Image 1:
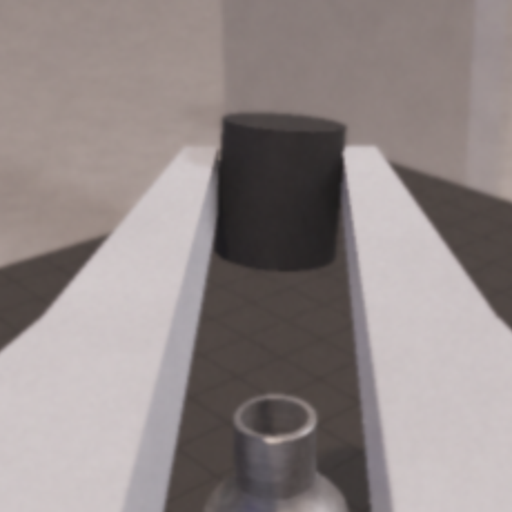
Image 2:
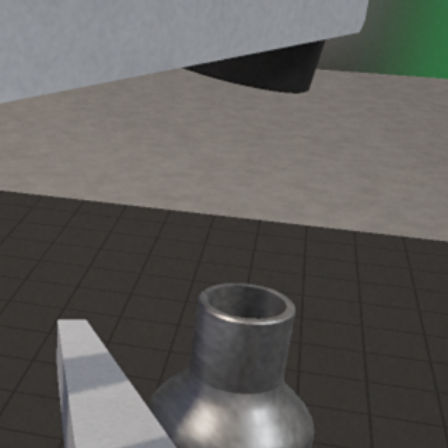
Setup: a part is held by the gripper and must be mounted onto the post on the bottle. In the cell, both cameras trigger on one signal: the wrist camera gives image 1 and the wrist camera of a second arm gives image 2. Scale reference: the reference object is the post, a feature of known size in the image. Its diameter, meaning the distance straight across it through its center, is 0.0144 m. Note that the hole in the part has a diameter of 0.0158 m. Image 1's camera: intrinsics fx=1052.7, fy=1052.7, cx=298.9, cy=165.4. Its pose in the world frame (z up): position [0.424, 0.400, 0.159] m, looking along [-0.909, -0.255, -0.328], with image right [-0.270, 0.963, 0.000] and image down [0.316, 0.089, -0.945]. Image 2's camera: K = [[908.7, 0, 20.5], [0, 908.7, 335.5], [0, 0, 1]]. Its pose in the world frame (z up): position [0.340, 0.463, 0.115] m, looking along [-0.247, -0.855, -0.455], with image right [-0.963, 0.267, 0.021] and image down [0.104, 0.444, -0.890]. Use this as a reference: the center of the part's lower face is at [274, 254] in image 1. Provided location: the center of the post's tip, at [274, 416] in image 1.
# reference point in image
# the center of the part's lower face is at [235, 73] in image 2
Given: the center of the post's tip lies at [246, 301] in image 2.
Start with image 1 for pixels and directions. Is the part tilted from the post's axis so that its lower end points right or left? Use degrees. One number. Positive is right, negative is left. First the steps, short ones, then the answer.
Lower end at [274, 254]
20 mm back along its center line: [284, 126]
If it were straight, that would be at [273, 130]
The difference has a component of 10.7 px right
At about 6.7 px/mm, that's 10.7 / 6.7 = 1.6 mm
Its back end leans asin(1.6 / 20) = 5° that way, so its lower end points left
Final answer: -5
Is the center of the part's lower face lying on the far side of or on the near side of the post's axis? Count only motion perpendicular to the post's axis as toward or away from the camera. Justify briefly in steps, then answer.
Image 1: lower end at [274, 254], post at [274, 416]
Image 2: lower end at [235, 73], post at [246, 301]
Let g be the gap along the axis, d the offset away from image 1's camera, and s the offset to the right in image 1
s ≈ 0.2 mm
In image 1 it looks 24.3 mm out along the axis: 0.84 g + 0.54 d = 24.3
In image 2 it looks -5.5 mm across the axis (right is positive): 0.66 d + 0.75 s = -5.5
Solving: g = 34.4 mm, d = -8.6 mm
Final answer: near side
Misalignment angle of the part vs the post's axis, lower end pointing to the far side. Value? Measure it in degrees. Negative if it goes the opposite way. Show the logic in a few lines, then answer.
Lower end at [274, 254]
20 mm back along its center line: [284, 126]
If it were straight, that would be at [273, 130]
The difference has a component of 6.0 px to the far side
At about 1.97 px/mm, that's 6.0 / 1.97 = 3.0 mm
Its back end leans asin(3.0 / 20) = 9° that way, so its lower end points to the near side
Final answer: -9
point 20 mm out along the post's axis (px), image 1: [273, 312]
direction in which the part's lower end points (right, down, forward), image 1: [-0.08, 0.98, 0.18]
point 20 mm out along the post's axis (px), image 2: [265, 171]
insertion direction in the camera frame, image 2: [-0.02, 0.89, 0.46]
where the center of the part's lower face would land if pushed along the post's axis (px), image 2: [205, 314]
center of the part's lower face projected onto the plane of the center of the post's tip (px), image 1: [276, 445]
